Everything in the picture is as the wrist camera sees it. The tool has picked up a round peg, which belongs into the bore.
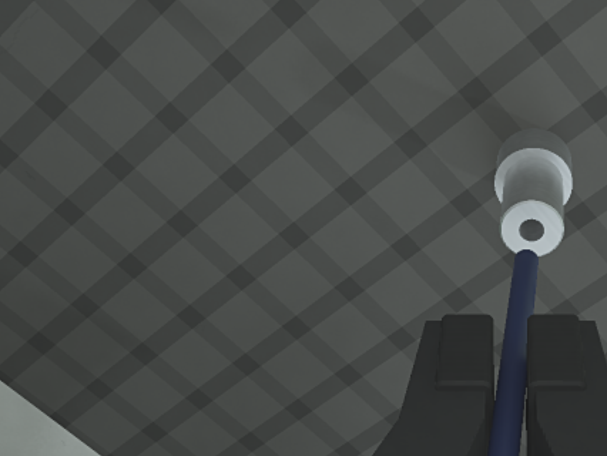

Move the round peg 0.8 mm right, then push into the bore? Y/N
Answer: No. Swing the round peg's tail end 2.1° right, pivoting on its tip. Then make that move, and slide it straight in.
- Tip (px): (526,259)
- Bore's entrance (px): (531,230)
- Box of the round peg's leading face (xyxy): [514, 249, 538, 270]
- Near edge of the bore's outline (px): (532,219)
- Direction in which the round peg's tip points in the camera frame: [0.08, -0.56, 0.82]
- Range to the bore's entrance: 20.0 cm
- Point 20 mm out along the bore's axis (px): (529,282)
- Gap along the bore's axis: 12.0 mm
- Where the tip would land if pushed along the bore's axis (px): (527,229)
